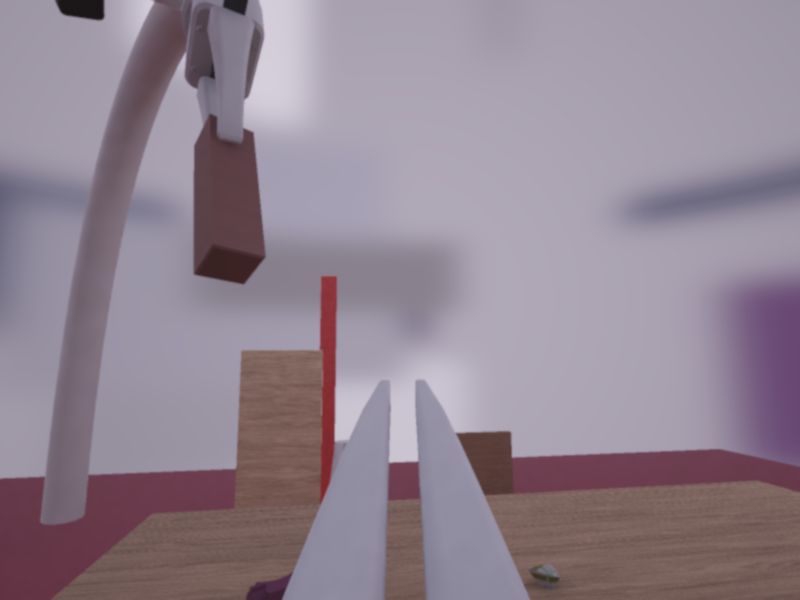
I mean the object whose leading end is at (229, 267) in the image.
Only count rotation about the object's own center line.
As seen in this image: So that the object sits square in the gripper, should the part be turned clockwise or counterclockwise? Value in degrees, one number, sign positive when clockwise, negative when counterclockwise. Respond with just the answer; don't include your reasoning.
-11
